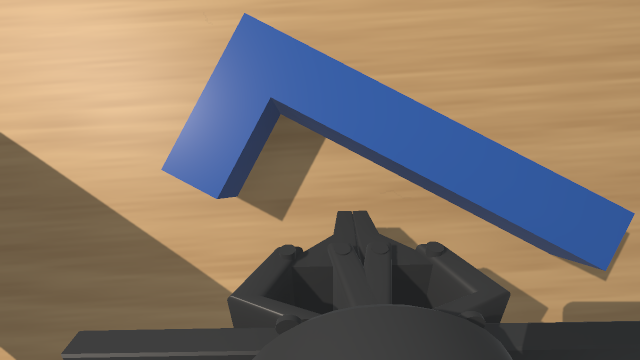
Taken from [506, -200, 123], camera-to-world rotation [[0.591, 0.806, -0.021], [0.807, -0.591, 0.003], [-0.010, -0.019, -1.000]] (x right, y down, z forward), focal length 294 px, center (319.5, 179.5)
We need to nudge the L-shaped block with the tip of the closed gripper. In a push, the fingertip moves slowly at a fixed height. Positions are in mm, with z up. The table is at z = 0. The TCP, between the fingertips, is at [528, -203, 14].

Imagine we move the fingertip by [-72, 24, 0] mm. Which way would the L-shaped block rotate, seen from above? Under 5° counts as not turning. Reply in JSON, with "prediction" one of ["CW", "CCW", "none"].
{"prediction": "CW"}

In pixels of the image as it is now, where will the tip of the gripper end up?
[289, 44]

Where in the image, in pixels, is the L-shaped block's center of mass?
[372, 143]
